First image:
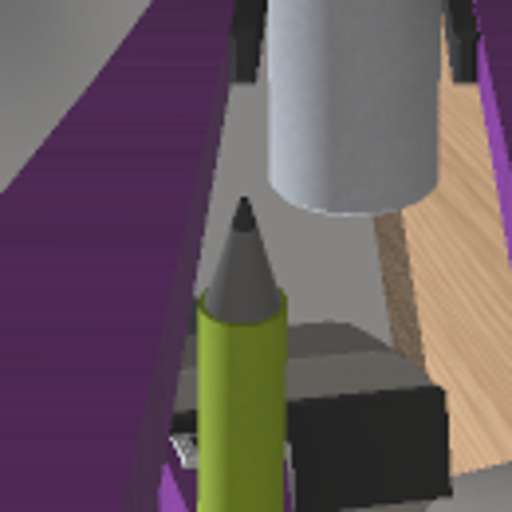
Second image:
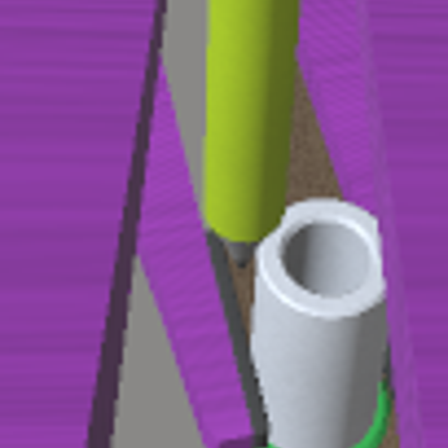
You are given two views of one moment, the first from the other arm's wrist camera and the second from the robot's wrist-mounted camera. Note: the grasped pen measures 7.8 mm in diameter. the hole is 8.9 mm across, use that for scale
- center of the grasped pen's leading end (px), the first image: (244, 199)
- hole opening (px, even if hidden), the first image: (354, 180)
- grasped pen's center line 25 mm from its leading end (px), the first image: (241, 447)
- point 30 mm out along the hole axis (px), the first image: (354, 494)
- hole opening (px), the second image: (328, 253)
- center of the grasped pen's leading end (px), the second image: (241, 265)
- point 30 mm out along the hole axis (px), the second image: (351, 48)
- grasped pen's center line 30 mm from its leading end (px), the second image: (251, 74)
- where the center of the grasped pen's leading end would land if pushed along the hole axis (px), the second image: (240, 280)
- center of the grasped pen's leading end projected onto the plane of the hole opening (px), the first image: (244, 173)

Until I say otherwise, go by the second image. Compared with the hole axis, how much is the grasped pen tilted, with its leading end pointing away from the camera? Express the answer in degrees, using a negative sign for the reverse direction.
+4

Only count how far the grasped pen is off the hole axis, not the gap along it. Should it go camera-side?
No.

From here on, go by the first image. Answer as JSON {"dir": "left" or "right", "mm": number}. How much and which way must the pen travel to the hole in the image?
{"dir": "right", "mm": 9.4}

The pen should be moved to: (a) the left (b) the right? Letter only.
b
